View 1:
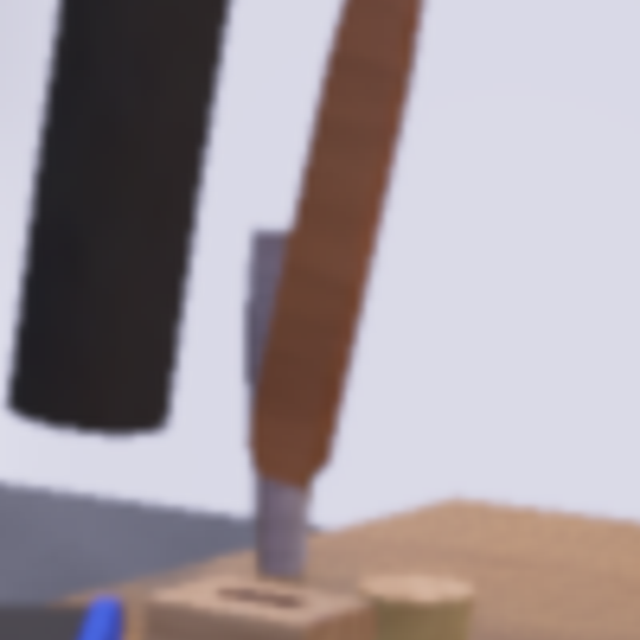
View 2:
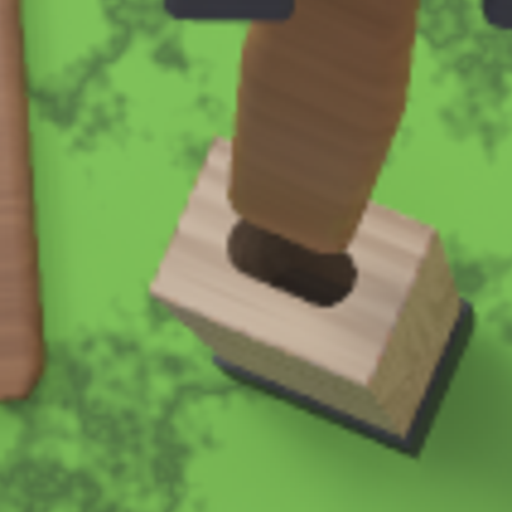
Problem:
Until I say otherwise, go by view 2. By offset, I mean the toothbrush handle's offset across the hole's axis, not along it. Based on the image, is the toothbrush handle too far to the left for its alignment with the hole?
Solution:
No

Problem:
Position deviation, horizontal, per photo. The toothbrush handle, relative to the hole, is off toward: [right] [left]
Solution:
Right

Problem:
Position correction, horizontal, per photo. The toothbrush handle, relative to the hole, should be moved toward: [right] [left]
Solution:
Left

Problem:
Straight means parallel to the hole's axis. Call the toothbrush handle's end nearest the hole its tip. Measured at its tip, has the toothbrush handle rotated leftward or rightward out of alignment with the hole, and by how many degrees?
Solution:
Leftward, 9.6°

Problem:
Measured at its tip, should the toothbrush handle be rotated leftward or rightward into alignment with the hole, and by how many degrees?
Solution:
Rightward, 9.6°

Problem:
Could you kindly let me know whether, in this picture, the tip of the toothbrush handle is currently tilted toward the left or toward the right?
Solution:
The tip is tilted toward the left.

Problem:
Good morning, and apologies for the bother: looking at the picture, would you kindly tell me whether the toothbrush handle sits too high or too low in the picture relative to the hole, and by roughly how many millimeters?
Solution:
Too high, by 1.4 mm

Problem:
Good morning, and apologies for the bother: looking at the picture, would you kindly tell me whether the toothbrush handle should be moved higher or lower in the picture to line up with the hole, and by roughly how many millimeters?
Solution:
Lower, by 1.4 mm
